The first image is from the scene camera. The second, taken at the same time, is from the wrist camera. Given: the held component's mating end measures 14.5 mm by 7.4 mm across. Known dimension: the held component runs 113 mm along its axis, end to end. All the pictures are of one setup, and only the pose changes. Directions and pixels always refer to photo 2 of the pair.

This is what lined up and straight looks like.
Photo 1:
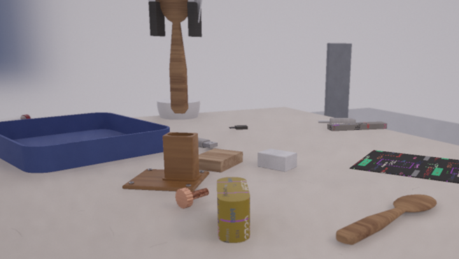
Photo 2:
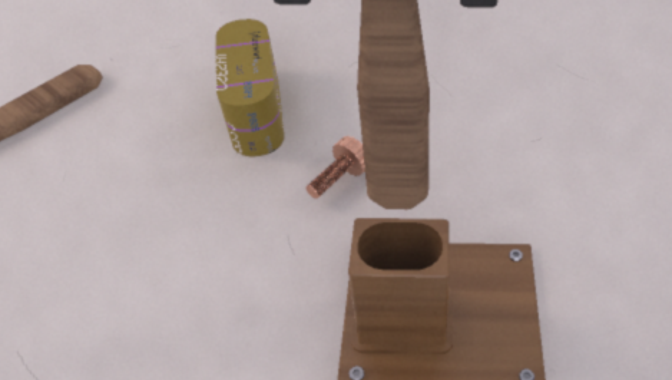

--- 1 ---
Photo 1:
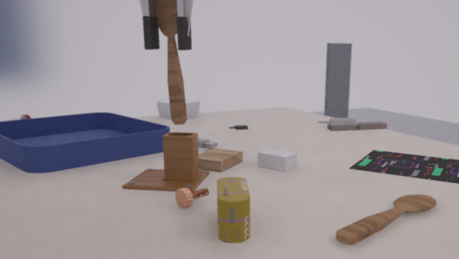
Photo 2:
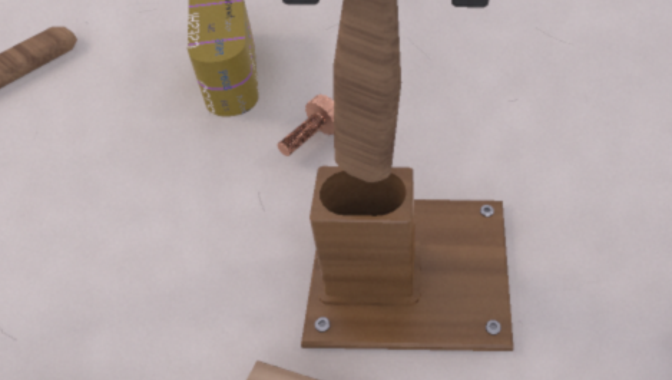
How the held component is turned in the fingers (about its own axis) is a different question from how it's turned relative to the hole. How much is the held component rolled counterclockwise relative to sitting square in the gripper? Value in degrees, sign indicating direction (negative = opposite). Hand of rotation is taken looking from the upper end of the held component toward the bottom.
-21
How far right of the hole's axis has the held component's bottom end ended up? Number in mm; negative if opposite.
0
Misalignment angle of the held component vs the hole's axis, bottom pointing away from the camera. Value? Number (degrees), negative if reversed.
8
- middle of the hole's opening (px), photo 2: (362, 192)
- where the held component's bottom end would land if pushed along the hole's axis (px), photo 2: (364, 192)

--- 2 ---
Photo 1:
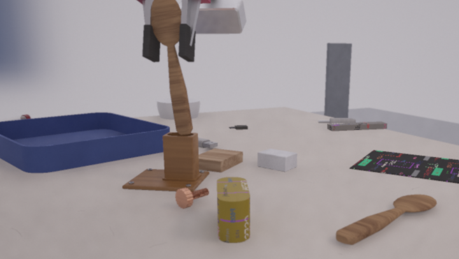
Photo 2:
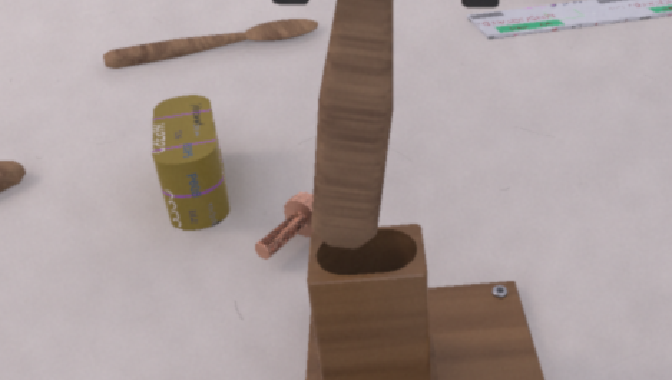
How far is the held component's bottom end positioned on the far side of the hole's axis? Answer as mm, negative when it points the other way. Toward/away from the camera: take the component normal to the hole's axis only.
4
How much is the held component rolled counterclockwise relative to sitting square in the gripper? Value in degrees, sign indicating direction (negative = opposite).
0
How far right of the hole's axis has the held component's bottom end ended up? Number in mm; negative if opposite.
-5
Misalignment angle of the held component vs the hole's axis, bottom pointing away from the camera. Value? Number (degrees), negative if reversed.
5
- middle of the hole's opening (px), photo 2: (366, 251)
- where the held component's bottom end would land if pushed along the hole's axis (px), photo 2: (343, 243)

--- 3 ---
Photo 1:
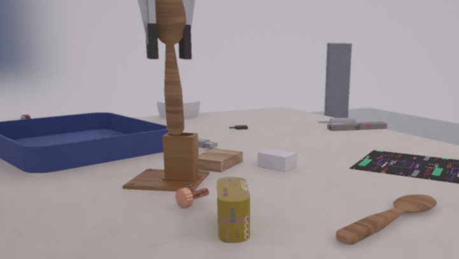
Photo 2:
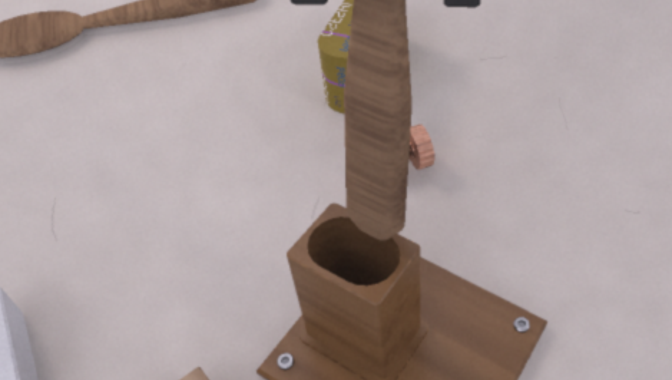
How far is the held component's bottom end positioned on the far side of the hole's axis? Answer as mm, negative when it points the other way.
4
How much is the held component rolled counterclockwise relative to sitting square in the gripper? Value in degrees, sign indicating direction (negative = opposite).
-31
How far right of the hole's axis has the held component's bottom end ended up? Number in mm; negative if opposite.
5
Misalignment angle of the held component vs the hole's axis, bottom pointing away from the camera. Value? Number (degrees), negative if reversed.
-7
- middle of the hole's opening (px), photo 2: (353, 249)
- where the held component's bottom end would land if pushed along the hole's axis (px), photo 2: (375, 233)
